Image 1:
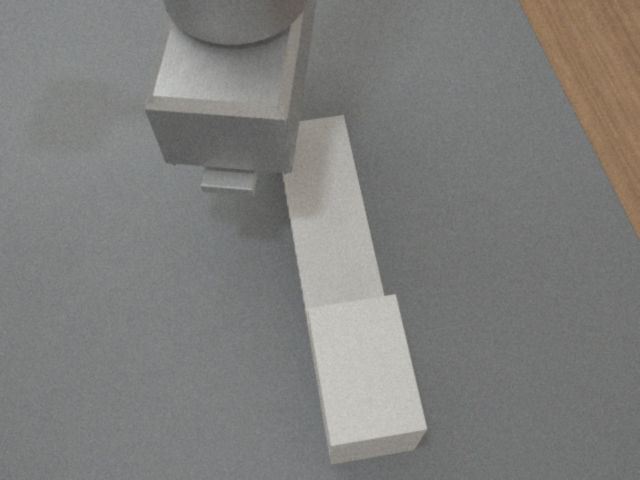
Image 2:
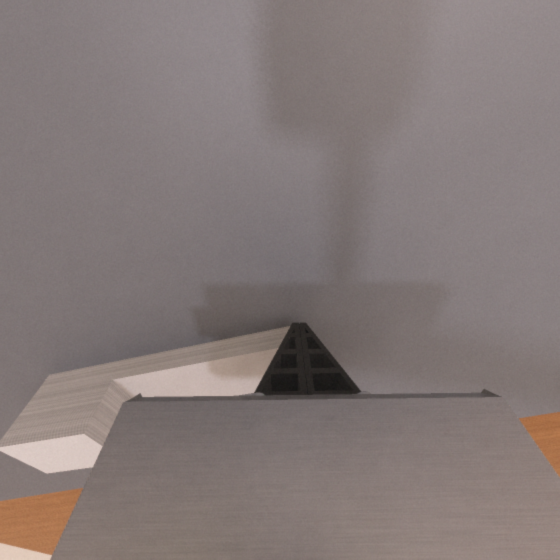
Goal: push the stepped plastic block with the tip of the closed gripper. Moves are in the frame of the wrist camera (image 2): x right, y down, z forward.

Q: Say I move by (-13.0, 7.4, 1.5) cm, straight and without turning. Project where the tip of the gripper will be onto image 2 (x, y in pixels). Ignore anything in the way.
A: (66, 452)

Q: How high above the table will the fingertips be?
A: 4.1 cm

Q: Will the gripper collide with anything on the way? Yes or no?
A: Yes
